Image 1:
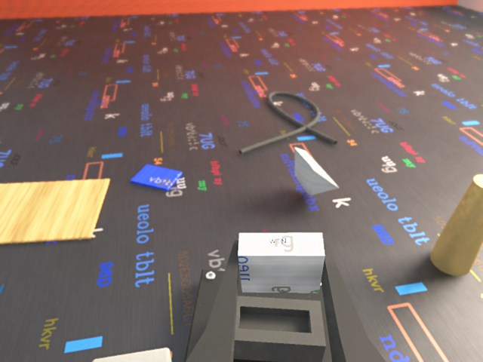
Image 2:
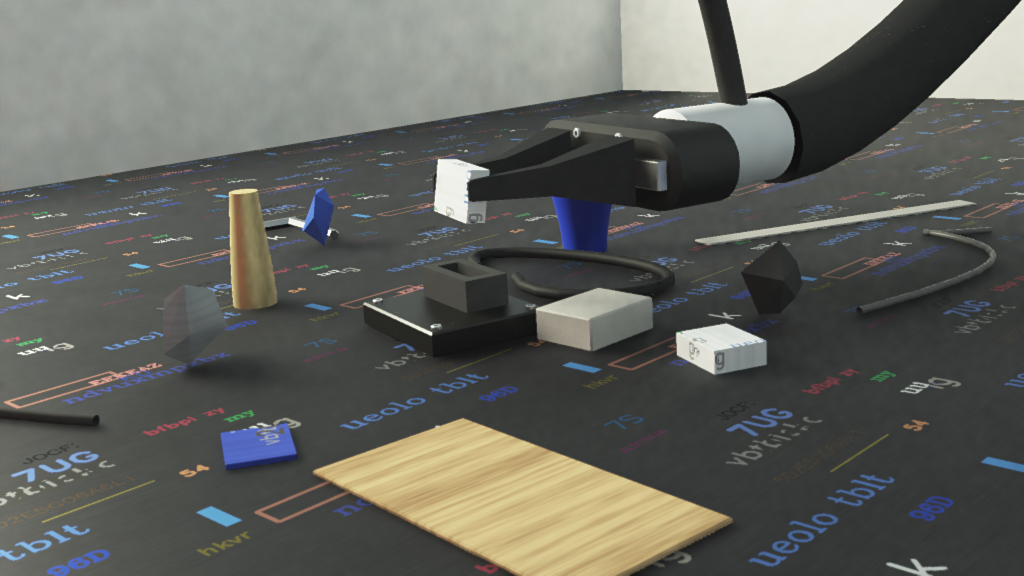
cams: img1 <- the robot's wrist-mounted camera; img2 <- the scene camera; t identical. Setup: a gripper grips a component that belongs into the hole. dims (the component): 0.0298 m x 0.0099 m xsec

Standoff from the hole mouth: 25.0 mm

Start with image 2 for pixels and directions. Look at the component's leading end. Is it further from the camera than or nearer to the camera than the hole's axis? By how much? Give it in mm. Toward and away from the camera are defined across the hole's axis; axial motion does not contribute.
Further, 0.3 mm

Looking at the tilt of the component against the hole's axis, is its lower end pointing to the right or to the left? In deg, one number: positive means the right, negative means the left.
-9

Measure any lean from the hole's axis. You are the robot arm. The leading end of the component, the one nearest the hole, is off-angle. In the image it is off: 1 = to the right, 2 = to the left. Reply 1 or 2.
2
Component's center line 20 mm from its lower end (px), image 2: [462, 174]
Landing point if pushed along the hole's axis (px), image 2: [462, 269]
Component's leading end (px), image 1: [280, 281]

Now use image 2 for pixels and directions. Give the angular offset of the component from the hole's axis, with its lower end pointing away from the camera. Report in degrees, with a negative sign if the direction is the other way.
0

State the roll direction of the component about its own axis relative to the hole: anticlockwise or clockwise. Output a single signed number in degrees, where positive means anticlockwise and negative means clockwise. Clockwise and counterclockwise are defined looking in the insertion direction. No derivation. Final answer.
1
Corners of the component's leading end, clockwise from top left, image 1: [243, 270], [316, 271], [319, 293], [242, 292]
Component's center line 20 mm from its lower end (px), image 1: [280, 251]
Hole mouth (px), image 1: [274, 319]
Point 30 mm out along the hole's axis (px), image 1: [279, 273]
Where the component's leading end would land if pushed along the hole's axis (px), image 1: [275, 318]
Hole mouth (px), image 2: [463, 269]
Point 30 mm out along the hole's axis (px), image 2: [459, 206]
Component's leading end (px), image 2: [459, 216]
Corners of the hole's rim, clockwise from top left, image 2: [437, 265], [457, 262], [490, 273], [469, 277]

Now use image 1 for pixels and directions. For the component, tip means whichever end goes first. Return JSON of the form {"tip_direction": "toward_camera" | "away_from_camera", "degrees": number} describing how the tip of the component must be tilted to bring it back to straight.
{"tip_direction": "toward_camera", "degrees": 8}

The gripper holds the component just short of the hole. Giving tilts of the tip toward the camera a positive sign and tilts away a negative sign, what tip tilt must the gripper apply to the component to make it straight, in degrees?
+8°
